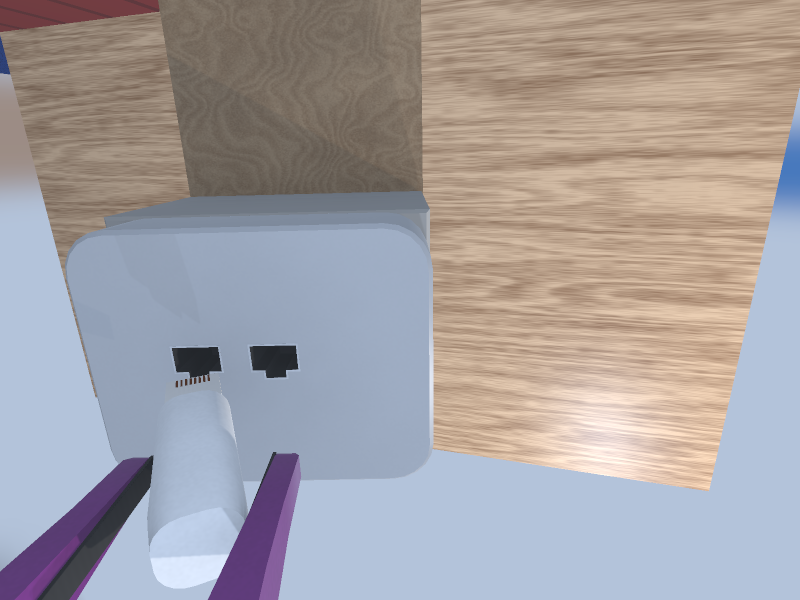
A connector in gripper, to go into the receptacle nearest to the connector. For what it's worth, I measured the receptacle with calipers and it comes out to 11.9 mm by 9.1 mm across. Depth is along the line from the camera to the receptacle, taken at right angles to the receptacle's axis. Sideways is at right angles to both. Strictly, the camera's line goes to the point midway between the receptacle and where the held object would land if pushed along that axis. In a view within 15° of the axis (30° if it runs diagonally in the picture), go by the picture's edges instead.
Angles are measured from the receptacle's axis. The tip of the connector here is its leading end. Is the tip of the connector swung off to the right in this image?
No.
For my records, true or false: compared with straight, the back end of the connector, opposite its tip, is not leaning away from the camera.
True
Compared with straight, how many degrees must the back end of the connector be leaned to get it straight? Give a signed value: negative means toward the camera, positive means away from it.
+18°
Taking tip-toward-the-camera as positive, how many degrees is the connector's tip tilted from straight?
-18 degrees
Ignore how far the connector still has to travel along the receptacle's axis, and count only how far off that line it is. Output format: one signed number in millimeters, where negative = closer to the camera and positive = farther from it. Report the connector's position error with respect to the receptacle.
1.0
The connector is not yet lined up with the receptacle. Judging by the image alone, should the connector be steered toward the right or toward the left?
Toward the left
